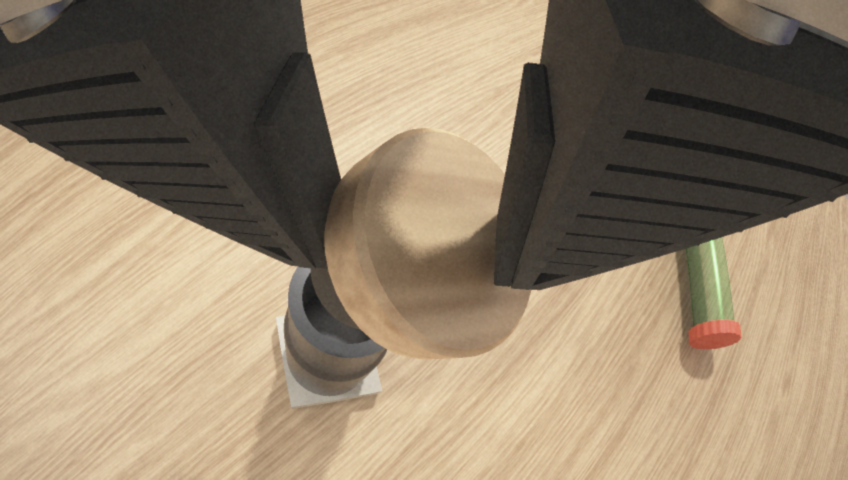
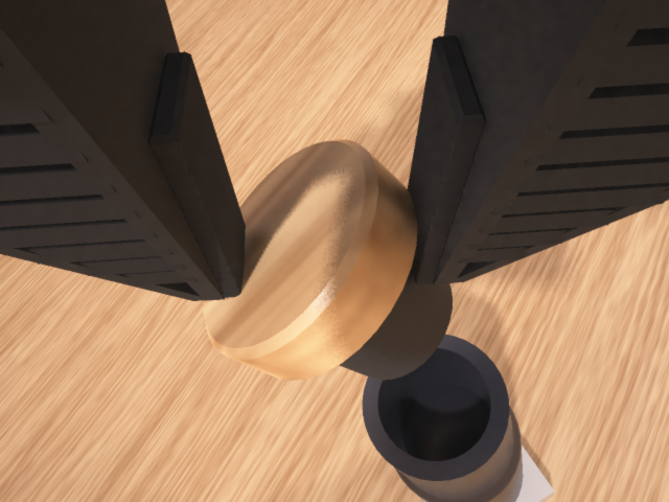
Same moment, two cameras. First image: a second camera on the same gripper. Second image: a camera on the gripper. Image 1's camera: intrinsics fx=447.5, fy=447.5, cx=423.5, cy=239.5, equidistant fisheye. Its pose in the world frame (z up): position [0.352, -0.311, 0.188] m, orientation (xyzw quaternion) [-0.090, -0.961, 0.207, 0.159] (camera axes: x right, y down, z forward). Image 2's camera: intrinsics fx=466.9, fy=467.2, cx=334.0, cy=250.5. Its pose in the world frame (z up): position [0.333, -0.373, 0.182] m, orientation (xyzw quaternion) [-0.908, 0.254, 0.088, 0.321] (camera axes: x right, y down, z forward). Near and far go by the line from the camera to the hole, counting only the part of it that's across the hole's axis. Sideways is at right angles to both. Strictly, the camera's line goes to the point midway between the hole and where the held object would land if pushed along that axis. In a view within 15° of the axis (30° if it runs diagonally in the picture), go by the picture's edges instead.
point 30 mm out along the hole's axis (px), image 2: [401, 345]
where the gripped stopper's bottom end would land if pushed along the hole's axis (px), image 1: [345, 317]
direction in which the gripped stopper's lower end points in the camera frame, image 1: [-0.61, 0.23, 0.76]
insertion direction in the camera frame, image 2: [0.32, 0.54, 0.78]
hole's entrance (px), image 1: [348, 297]
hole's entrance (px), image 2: [432, 401]
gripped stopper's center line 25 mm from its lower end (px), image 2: [279, 239]
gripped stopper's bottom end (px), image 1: [364, 270]
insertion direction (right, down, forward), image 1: [-0.27, 0.43, 0.86]
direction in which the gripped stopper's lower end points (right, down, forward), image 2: [0.67, 0.47, 0.58]
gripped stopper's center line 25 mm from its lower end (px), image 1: [459, 237]

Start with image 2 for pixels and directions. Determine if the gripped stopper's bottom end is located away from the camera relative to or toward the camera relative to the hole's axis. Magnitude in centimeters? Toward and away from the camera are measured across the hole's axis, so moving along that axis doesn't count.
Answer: away, 0.48 cm

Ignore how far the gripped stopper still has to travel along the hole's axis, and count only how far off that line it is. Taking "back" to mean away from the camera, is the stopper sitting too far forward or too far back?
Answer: too far back

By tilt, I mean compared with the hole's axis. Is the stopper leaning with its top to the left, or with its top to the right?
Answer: Top to the left

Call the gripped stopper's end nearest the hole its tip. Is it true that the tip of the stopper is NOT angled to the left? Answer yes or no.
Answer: yes

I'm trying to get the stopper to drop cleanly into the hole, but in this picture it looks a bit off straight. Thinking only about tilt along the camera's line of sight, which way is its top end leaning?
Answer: Away from the camera

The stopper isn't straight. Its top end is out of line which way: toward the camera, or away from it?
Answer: away
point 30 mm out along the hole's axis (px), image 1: [368, 247]
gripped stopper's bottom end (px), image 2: [394, 315]
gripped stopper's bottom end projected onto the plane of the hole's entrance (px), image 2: [426, 377]
